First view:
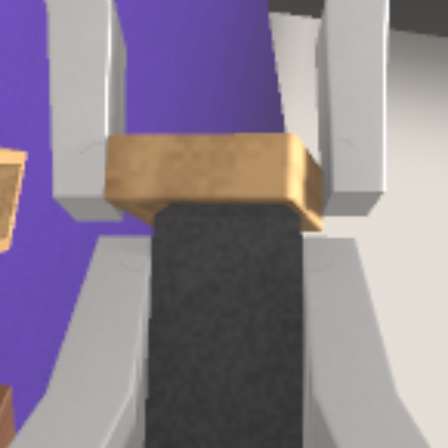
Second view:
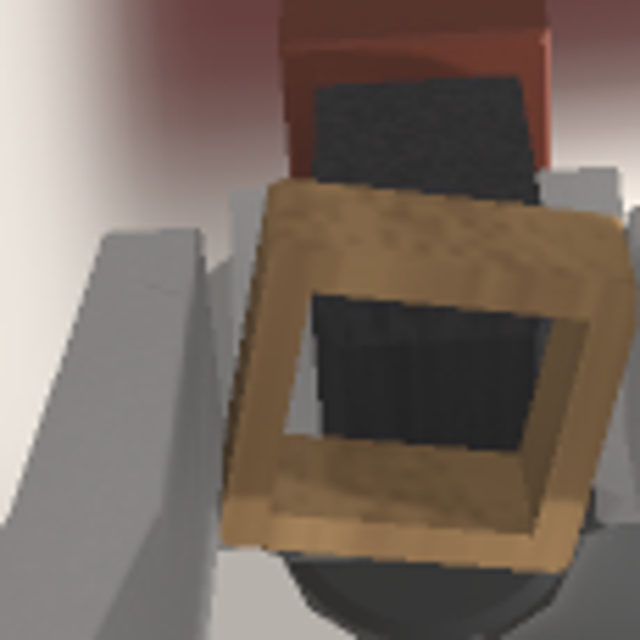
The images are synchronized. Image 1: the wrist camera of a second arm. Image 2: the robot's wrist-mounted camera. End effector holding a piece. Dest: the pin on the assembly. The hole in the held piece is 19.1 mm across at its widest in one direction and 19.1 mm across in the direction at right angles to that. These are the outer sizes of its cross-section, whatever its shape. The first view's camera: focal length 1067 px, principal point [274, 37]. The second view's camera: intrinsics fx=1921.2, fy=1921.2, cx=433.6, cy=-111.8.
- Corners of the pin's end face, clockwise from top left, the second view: [339, 347], [533, 335], [536, 483], [351, 496]
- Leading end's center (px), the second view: [417, 340]
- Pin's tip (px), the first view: [228, 212]
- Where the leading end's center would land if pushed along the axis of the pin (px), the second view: [417, 333]
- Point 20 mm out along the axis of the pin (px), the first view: [230, 66]
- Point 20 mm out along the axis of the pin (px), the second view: [456, 624]
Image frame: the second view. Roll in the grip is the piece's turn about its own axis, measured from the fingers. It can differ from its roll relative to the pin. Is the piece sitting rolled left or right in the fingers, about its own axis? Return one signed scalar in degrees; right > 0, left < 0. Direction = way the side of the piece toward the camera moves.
13
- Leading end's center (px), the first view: [219, 216]
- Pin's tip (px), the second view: [440, 417]
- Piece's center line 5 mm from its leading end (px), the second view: [423, 385]
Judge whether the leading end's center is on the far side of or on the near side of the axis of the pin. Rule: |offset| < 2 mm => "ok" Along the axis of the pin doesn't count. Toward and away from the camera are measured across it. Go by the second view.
Near side
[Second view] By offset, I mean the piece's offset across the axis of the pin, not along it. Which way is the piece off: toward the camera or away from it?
Toward the camera, 8 mm.
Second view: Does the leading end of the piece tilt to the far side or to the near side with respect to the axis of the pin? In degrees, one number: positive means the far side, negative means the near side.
0
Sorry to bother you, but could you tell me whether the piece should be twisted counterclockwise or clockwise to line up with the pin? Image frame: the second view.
Counterclockwise
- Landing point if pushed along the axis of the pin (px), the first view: [219, 221]
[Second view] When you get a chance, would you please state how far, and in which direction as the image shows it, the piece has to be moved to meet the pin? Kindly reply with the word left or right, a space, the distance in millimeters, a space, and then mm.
right 1 mm
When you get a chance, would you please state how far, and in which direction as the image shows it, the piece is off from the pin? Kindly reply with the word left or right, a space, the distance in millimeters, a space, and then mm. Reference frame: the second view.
left 1 mm
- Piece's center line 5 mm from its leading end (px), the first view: [221, 180]
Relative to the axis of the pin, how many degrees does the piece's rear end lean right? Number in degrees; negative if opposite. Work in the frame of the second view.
2
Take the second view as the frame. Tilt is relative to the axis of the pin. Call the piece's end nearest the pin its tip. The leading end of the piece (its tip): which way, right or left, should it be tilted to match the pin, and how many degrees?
Right, 2°
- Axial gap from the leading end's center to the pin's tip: 1 mm
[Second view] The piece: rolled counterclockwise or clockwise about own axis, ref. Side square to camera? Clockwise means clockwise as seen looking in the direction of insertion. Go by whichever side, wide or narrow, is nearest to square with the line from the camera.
Clockwise
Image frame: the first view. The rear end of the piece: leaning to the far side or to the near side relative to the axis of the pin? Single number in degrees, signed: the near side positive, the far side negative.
0
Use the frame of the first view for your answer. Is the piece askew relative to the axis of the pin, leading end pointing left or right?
Left
